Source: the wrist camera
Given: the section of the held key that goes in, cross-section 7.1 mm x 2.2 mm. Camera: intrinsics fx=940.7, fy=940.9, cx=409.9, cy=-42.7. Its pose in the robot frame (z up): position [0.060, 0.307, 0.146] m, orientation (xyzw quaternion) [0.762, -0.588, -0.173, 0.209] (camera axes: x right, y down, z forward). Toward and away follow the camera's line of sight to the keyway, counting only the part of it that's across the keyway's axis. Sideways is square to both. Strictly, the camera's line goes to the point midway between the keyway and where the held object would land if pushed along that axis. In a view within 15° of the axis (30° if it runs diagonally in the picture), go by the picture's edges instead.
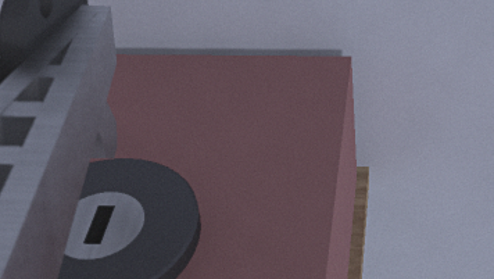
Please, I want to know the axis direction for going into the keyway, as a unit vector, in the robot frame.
[-0.97, -0.25, 0.00]

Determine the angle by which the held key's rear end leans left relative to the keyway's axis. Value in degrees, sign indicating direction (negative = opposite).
8

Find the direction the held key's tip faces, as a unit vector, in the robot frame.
[-0.93, -0.26, -0.27]

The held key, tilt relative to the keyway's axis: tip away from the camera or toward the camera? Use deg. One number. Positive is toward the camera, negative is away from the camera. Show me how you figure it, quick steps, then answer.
If it were straight, the held key would be seen about 49° from end-on
It's seen about 36° from end-on
Its rear end leans 49 - 36 = 13° toward the camera, so its tip points away from the camera
Final answer: -13

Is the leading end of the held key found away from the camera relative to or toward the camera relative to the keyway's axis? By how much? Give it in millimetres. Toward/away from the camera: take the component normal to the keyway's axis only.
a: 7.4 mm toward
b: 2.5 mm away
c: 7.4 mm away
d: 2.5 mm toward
c

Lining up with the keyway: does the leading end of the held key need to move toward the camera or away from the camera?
Toward

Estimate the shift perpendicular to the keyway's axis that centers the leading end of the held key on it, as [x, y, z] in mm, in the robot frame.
[0.0, 0.1, 8.3]
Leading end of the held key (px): (108, 152)
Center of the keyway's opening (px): (99, 224)
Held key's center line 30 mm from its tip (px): (47, 30)
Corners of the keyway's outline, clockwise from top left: (98, 205), (115, 205), (100, 244), (82, 244)
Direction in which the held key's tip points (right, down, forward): [0.03, 0.68, 0.74]
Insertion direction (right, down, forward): [0.00, 0.85, 0.52]
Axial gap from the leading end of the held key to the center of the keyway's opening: 6.7 mm
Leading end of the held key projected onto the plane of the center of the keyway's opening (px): (115, 184)
